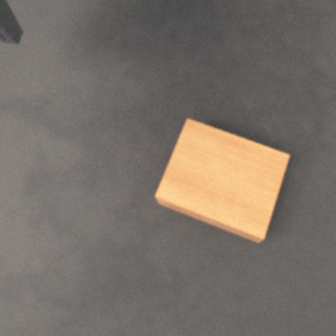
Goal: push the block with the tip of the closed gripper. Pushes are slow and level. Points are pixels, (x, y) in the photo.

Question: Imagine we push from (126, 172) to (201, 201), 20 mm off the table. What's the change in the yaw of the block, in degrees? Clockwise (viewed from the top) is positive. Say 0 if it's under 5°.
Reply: -25
